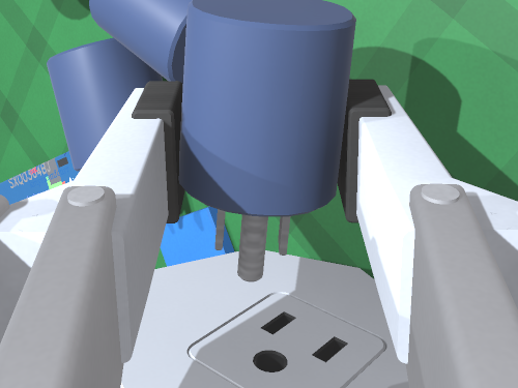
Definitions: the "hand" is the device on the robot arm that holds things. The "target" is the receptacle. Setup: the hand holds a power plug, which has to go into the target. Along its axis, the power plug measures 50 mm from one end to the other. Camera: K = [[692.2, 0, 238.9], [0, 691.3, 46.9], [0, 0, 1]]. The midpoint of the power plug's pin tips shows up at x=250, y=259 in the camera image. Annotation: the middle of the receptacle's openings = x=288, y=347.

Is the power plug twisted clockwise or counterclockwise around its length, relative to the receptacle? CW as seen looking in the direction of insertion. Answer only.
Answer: Counterclockwise

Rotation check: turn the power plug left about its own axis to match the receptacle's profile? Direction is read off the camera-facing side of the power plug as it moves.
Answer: Yes

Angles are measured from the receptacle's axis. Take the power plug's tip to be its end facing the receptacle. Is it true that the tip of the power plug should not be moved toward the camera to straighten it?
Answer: No

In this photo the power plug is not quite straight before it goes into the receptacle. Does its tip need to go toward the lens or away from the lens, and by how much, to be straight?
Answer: Toward the lens, 3°

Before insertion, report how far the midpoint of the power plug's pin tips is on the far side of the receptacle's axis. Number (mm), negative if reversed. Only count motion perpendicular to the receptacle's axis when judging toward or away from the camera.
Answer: 1.5

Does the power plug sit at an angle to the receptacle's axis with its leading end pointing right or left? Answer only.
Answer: Left

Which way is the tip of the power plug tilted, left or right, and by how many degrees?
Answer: Left, 2 degrees
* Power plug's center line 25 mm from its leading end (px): x=260, y=139
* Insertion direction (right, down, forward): [-0.04, 0.98, 0.20]
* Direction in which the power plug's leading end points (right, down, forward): [-0.07, 0.97, 0.24]
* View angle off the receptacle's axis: 55 deg
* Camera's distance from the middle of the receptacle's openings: 14.8 cm
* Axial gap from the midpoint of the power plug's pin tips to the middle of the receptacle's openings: 17.3 mm
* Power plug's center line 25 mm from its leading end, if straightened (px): x=255, y=136
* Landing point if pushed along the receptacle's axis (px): x=246, y=339
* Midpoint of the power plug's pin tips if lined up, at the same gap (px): x=293, y=266
